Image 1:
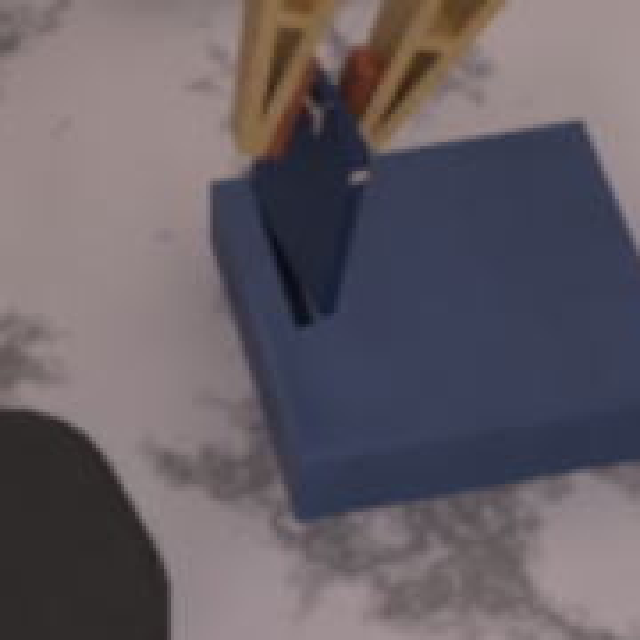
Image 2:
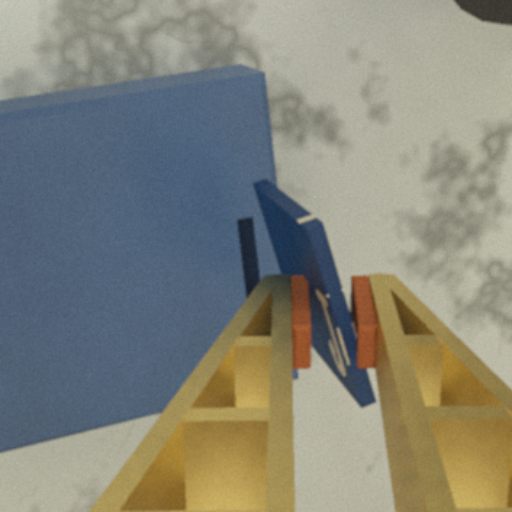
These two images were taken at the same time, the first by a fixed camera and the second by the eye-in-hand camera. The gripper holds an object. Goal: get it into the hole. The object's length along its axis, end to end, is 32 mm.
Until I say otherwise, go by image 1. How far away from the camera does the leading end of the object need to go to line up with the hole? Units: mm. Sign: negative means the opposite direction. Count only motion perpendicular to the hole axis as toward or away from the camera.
9

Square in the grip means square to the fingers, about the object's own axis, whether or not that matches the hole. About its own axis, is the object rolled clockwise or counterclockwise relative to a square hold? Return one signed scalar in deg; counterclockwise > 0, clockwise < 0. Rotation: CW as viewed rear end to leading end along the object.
17

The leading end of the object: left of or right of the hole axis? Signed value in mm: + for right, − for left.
1

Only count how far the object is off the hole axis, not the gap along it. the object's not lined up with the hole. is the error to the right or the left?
to the right

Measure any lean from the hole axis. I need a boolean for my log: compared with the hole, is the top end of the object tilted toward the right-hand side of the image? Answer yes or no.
yes

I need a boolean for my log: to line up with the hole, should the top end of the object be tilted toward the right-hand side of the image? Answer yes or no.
no

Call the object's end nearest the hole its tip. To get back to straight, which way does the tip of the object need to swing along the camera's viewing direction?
Toward the camera

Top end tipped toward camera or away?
toward

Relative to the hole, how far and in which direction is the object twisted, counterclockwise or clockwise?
It's twisted 10° counterclockwise.
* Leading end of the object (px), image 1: [290, 249]
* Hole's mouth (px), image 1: [284, 260]
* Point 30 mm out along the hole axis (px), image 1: [290, 106]
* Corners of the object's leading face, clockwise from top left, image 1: [248, 186], [262, 182], [334, 315], [319, 319]
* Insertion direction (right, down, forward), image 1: [0.03, 0.58, 0.82]
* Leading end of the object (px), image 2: [282, 255]
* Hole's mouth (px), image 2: [253, 290]
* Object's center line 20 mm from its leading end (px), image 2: [317, 291]
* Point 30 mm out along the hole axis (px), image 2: [318, 357]
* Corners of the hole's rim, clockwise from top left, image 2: [236, 219], [252, 216], [269, 357], [254, 361]
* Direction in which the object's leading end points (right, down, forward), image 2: [-0.24, -0.20, 0.95]
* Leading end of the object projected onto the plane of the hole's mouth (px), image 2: [257, 234]
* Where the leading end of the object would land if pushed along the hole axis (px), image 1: [288, 311]
